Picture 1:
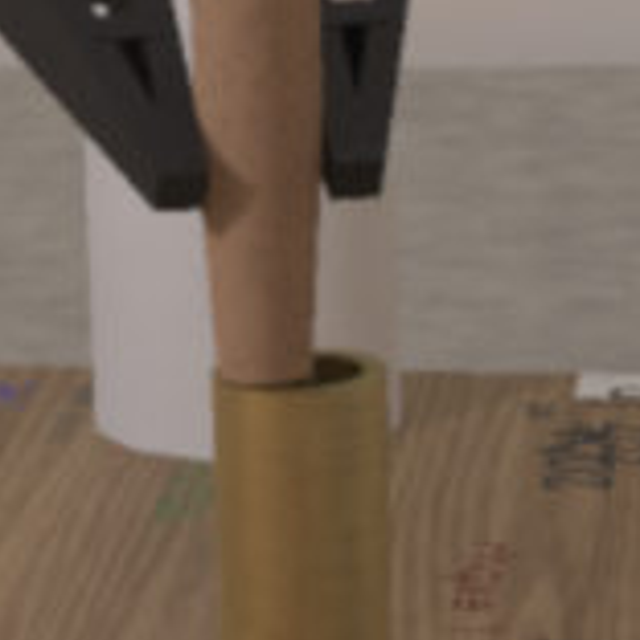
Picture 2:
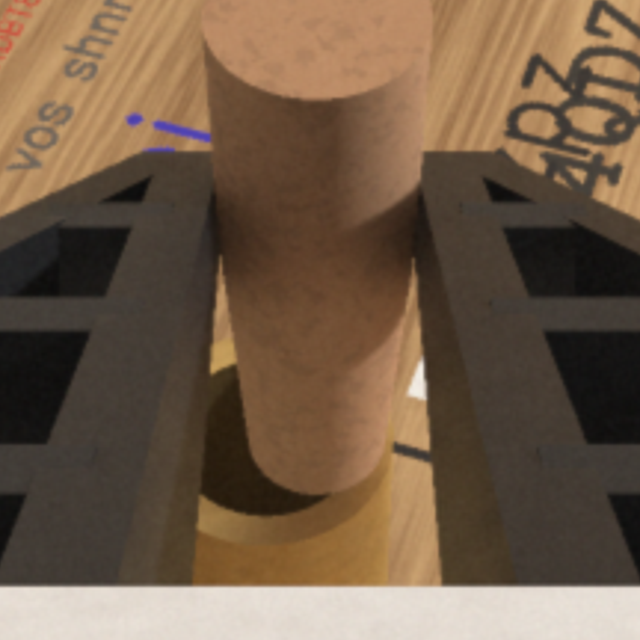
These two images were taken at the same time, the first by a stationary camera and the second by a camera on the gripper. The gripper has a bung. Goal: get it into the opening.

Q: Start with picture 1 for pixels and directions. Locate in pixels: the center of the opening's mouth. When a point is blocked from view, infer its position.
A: (299, 370)
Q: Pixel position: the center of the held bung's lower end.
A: (264, 370)
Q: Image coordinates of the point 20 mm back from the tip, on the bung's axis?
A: (259, 160)
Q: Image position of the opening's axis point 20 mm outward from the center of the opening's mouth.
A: (294, 159)
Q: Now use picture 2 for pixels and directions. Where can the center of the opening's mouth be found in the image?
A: (267, 434)
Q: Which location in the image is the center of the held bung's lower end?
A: (317, 435)
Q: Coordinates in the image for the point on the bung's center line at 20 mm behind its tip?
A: (317, 235)
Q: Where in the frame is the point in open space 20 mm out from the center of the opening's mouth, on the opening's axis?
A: (261, 235)
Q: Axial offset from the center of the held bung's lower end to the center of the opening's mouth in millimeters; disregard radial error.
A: 0 mm
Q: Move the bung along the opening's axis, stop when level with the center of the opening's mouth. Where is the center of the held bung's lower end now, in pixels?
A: (317, 437)
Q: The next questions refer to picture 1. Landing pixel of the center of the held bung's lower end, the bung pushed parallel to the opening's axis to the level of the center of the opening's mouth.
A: (264, 372)
